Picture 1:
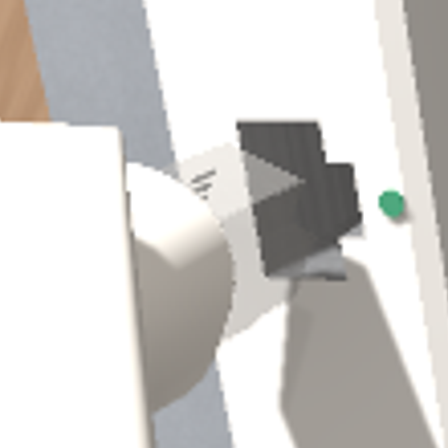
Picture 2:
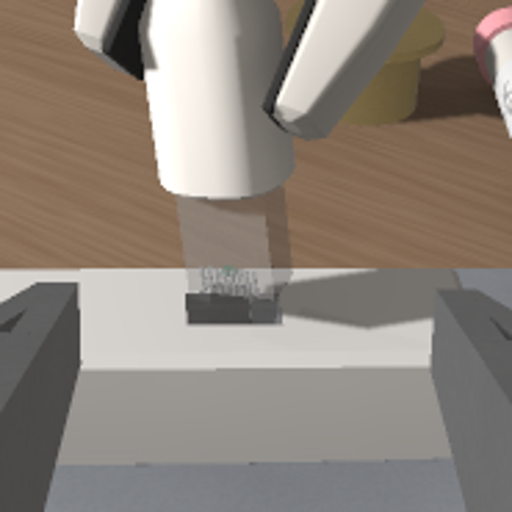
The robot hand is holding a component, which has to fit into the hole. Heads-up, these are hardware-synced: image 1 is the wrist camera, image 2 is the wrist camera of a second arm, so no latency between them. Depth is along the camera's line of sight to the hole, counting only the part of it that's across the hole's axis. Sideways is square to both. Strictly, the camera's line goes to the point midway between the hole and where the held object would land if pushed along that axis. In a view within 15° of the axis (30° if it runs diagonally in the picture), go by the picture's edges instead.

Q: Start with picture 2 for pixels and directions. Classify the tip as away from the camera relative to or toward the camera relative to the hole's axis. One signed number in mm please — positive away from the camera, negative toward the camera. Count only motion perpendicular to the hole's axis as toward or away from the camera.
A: -1.3
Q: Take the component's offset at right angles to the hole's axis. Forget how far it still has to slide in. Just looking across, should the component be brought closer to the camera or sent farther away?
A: farther away
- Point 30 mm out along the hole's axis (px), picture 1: (48,364)
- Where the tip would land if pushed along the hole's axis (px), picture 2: (239,315)
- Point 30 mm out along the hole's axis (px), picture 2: (243,99)
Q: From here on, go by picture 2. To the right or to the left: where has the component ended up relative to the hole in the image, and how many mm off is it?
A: To the right, 0.9 mm
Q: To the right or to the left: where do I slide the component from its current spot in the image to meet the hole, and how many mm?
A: To the left, 0.9 mm
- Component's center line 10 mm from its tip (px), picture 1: (174,265)
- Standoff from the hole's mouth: 4.7 mm
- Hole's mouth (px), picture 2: (233,308)
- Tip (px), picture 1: (242,233)
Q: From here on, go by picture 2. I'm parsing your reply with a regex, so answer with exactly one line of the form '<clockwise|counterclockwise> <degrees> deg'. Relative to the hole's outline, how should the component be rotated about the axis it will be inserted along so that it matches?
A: counterclockwise 26.1 deg
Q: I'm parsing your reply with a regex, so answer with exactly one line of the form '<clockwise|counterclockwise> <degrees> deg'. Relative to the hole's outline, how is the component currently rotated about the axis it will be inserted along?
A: clockwise 26.1 deg
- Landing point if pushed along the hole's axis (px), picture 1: (277,210)
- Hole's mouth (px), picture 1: (291,200)
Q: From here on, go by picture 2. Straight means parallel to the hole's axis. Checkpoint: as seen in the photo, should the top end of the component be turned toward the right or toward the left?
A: right
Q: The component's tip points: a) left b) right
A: b
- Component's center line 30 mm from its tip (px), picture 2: (214,59)
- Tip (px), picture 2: (241,284)
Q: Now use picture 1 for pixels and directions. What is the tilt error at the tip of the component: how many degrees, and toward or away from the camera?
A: 9.0° away from the camera
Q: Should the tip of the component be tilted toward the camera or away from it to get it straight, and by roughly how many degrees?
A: Toward the camera, 9.0°
